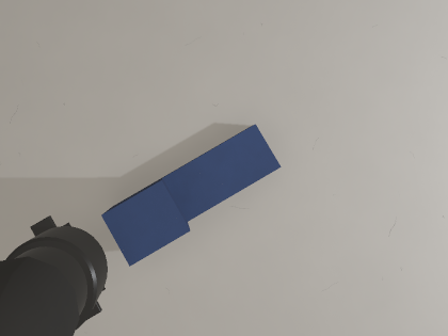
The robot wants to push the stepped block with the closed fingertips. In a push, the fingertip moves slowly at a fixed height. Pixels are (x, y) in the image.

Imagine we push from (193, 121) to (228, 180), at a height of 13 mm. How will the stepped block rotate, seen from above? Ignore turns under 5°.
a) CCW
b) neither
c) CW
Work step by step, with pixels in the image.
In the image, it goes mostly down.
The center of mass is at (171, 202).
The push's line passes right of the center of mass.
Pushing down, right of the center of mass, turns it clockwise.
Answer: c
